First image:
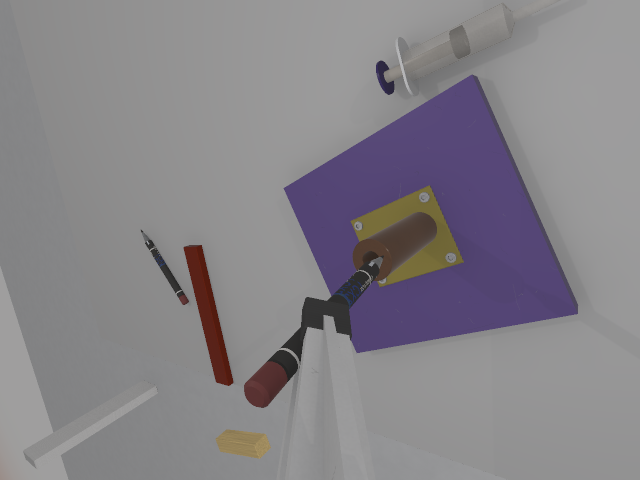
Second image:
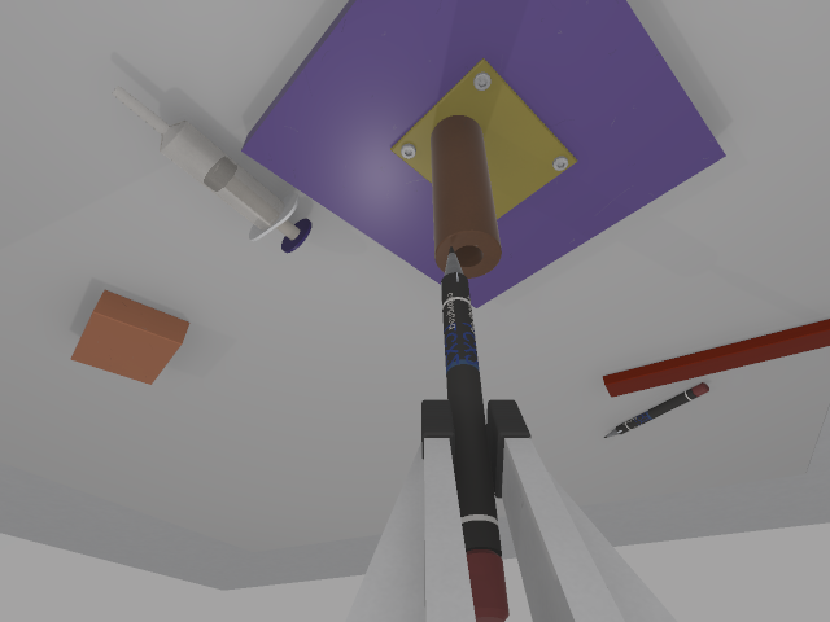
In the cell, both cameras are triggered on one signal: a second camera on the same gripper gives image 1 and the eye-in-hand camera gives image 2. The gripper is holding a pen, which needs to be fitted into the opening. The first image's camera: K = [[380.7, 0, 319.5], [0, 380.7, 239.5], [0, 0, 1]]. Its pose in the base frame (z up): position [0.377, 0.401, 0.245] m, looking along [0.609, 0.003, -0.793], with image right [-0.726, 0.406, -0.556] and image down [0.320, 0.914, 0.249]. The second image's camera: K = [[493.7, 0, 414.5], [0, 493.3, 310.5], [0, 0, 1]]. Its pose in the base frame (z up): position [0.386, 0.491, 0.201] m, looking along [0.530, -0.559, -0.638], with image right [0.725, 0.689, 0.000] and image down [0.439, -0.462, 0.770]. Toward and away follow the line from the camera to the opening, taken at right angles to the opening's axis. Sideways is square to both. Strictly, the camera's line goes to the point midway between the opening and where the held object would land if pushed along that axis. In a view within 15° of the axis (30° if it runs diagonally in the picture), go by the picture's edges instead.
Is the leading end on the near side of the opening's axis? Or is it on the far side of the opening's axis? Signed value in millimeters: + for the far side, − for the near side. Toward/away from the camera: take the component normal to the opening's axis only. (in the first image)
-7.7

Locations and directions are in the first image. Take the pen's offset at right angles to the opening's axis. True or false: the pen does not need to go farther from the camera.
False

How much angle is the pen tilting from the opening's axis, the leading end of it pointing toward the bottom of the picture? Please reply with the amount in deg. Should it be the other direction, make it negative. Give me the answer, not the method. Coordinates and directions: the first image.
-6

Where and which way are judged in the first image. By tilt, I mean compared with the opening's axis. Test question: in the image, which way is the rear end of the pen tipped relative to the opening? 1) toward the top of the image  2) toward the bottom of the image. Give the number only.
2

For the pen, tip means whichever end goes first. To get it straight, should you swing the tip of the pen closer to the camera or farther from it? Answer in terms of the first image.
closer
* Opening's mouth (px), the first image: [371, 260]
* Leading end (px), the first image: [383, 256]
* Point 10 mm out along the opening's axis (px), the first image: [361, 266]
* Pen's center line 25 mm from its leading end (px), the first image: [364, 276]
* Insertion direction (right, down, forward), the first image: [0.56, -0.25, 0.79]
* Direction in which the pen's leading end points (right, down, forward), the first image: [0.45, -0.30, 0.84]
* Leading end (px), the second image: [451, 247]
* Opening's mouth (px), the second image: [468, 256]
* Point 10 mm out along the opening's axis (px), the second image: [470, 278]
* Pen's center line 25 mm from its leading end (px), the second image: [456, 300]
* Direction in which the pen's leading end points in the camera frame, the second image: [0.00, -0.68, 0.73]
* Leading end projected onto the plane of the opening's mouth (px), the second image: [451, 244]
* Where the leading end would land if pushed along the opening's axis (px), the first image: [384, 255]

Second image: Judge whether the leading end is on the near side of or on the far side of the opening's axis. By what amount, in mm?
5.9 mm to the near side

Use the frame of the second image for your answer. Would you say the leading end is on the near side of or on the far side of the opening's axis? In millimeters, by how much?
5.9 mm to the near side
